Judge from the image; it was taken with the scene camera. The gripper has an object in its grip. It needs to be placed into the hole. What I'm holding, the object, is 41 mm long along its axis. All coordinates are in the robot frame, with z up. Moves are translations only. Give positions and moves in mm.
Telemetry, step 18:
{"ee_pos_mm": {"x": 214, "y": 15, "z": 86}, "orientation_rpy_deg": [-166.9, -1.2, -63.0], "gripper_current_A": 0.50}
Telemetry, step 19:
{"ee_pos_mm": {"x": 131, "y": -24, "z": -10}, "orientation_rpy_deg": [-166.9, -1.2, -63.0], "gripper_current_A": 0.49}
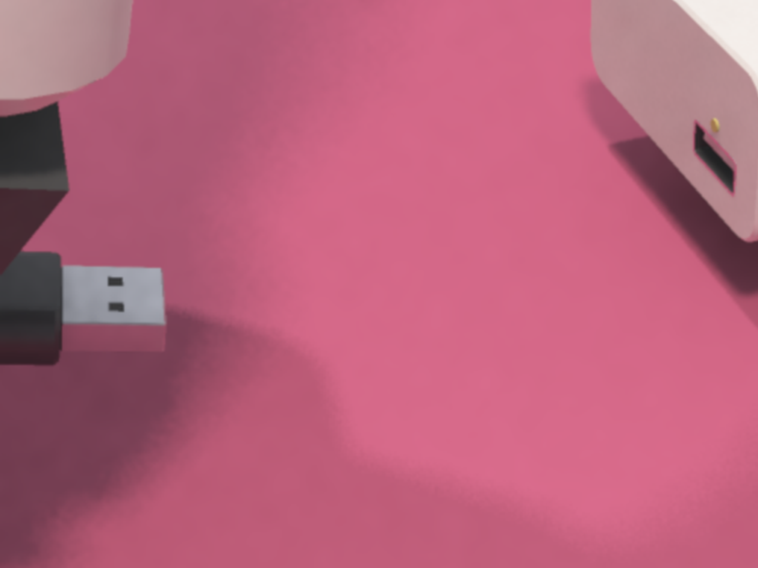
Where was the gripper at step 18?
{"x": 214, "y": 15, "z": 86}
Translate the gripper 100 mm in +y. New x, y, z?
{"x": 131, "y": 76, "z": -10}
